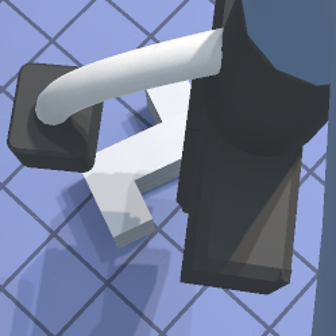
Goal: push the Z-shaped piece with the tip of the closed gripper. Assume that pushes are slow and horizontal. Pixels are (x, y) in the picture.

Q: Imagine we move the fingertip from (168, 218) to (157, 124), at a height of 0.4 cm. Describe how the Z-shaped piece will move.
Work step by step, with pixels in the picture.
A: In the picture, it goes mostly up.
The center of mass is at (150, 159). Projected to the push's height, it's at (151, 165).
The push's line passes right of the center of mass.
Pushing up, right of the center of mass, turns it counterclockwise.
Answer: It slides, and turns counterclockwise by about 30° (seen from above).
